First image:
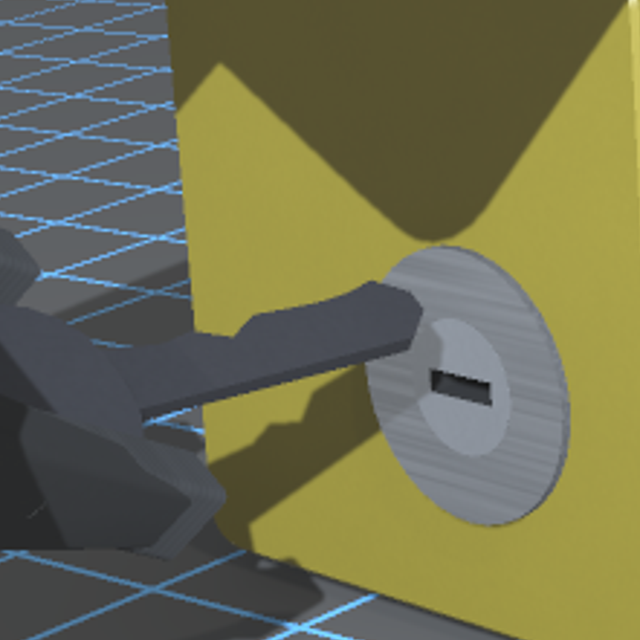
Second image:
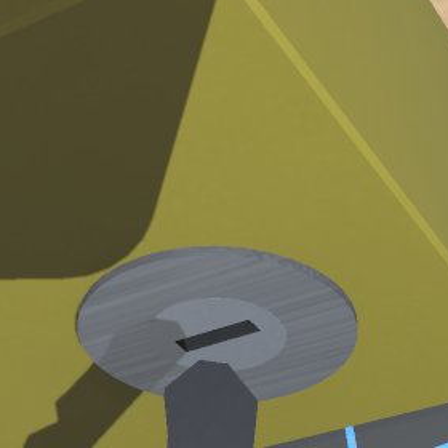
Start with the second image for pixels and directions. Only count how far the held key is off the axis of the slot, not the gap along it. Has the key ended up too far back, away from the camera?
No

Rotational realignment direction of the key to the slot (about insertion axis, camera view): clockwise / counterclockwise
counterclockwise

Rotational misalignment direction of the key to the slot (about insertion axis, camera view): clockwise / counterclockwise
clockwise

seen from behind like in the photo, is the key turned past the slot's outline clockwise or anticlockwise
clockwise

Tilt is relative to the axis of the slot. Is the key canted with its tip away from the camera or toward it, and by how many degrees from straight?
Tip toward the camera, 3°

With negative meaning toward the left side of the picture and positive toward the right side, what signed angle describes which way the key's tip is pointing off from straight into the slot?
+5°
